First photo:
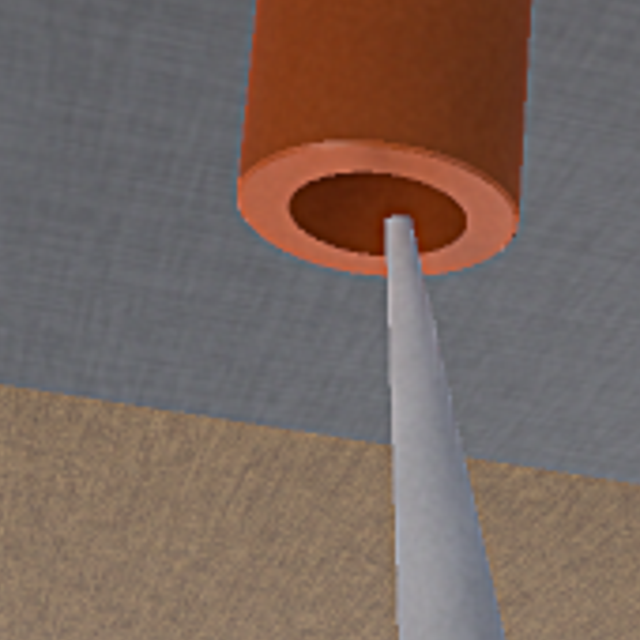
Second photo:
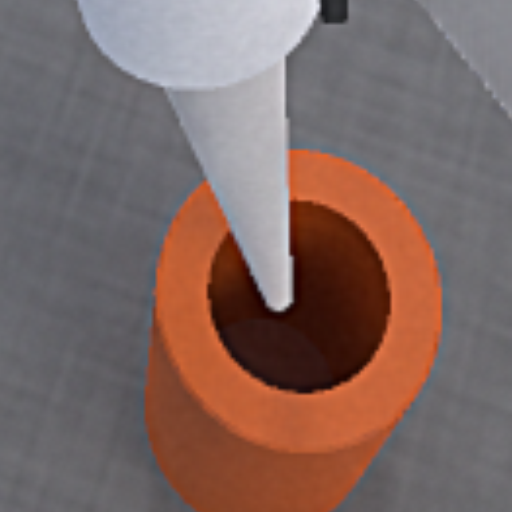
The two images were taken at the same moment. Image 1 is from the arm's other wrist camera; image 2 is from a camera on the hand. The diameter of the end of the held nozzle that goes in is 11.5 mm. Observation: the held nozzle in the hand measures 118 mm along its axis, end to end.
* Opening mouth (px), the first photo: [378, 216]
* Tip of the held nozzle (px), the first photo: [398, 219]
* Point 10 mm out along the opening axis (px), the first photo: [369, 317]
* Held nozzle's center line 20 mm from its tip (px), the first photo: [425, 438]
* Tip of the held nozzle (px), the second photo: [278, 297]
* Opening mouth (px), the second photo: [299, 294]
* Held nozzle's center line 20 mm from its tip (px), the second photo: [251, 184]
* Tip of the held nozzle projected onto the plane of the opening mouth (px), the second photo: [277, 298]
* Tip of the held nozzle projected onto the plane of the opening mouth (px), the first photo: [398, 214]
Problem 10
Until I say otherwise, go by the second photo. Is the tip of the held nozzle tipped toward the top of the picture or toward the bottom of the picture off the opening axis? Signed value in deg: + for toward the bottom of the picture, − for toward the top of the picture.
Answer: +13.1
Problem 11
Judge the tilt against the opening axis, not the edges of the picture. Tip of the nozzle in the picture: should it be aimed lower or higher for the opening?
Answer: higher
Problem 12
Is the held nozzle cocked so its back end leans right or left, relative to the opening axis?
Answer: Left
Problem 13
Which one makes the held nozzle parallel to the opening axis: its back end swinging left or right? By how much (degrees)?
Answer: 9.8° right
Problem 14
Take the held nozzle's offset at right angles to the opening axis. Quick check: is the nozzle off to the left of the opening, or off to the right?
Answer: It's off to the left.
